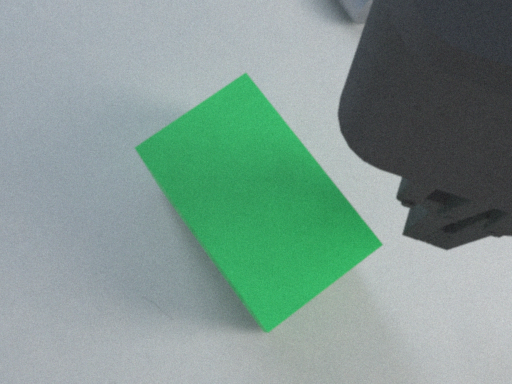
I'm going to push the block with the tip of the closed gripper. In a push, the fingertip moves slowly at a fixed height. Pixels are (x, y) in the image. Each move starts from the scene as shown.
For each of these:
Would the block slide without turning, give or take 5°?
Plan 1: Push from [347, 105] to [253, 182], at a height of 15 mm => No.
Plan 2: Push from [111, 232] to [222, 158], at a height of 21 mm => No.
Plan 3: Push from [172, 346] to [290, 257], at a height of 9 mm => No.
